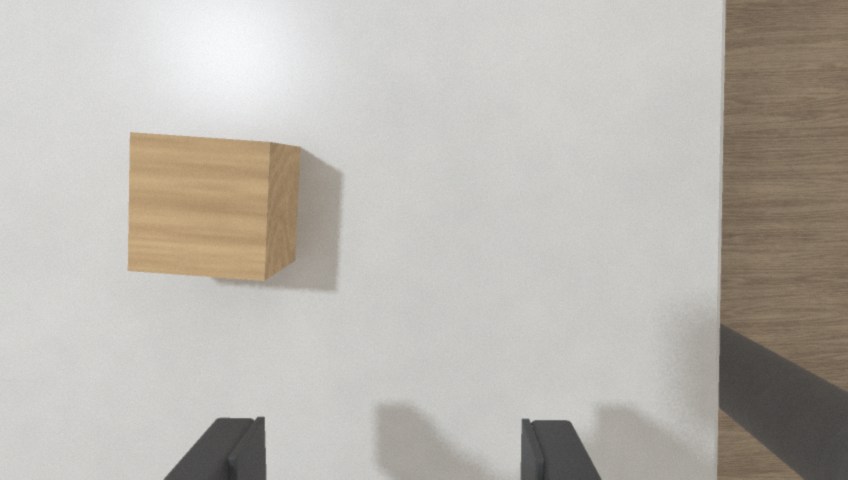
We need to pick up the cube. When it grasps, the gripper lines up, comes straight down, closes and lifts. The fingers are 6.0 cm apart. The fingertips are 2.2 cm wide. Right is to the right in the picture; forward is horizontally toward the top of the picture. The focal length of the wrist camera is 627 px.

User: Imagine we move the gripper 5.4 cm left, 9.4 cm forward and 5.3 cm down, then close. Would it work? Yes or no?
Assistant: No

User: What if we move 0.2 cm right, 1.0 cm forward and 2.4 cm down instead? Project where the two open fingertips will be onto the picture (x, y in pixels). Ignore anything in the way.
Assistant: [295, 384] and [516, 386]

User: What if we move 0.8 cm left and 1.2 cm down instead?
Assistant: [248, 439] and [482, 441]

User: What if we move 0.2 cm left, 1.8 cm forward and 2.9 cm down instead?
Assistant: [286, 351] and [501, 352]
